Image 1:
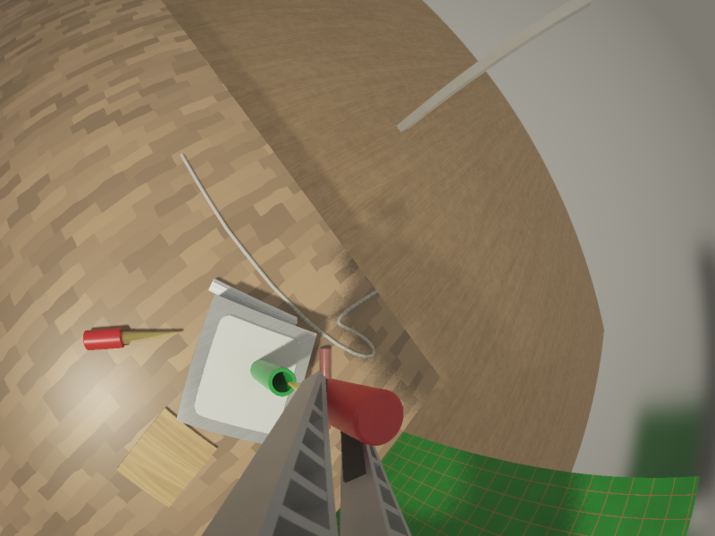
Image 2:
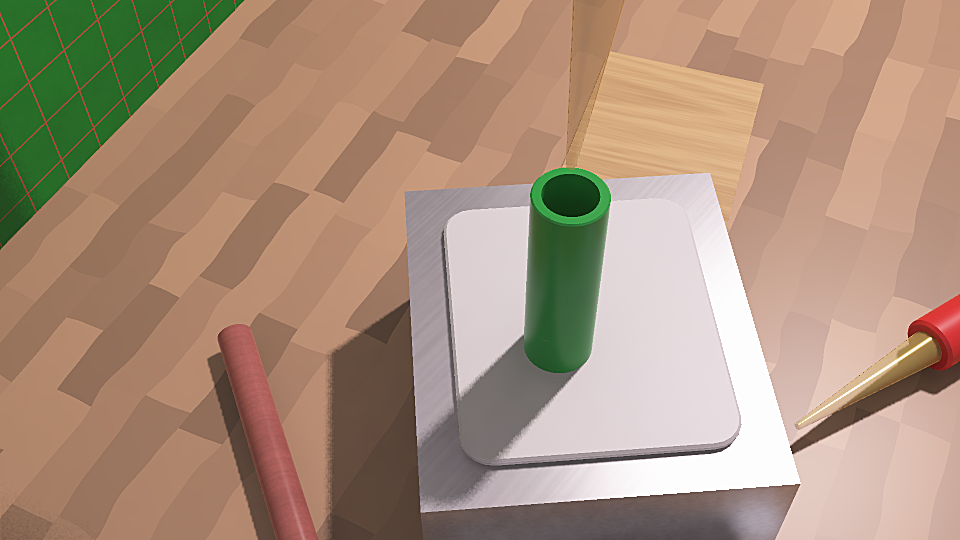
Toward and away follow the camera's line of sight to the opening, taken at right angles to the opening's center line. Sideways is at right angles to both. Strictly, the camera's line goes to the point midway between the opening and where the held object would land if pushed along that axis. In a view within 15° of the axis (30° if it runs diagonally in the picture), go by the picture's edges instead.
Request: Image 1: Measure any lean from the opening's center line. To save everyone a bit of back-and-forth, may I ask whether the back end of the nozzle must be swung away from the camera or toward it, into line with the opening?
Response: Away

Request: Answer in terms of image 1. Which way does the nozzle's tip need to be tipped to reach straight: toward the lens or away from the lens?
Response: Toward the lens, by 3°.

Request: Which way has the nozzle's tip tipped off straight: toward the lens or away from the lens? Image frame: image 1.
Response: Away from the lens, by 3°.

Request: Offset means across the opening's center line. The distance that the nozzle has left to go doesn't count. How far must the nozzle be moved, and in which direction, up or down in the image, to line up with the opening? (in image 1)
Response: 1 mm down

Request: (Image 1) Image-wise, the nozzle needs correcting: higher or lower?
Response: Lower

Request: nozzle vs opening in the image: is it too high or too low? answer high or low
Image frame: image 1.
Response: high
